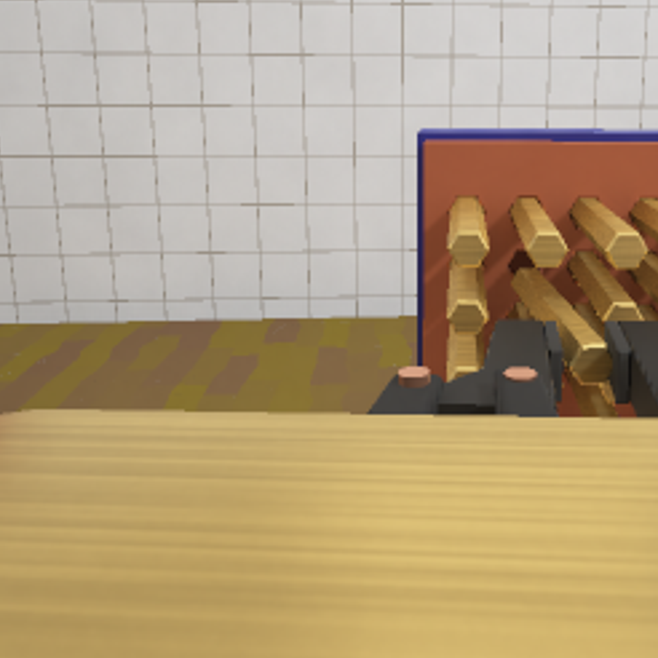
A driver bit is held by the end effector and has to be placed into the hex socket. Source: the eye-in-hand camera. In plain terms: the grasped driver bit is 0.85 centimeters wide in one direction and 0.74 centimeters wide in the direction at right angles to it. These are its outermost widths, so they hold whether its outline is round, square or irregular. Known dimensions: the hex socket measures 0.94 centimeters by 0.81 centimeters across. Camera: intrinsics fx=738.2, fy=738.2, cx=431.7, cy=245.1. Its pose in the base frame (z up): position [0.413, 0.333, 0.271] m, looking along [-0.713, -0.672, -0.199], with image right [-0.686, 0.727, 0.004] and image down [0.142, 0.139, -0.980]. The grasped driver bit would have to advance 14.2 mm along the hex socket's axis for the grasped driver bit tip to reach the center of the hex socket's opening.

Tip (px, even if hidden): [526, 282]
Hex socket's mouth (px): [525, 266]
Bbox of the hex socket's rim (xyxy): [508, 251, 542, 280]
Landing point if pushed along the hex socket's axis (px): [522, 269]
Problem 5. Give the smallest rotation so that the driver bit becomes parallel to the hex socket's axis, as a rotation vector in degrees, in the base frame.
[0, 0, -6]
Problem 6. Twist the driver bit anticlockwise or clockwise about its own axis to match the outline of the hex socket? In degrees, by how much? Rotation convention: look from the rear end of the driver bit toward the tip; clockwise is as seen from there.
2 degrees clockwise
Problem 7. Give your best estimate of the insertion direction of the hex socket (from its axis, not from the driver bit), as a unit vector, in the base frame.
[-0.75, -0.66, 0.00]
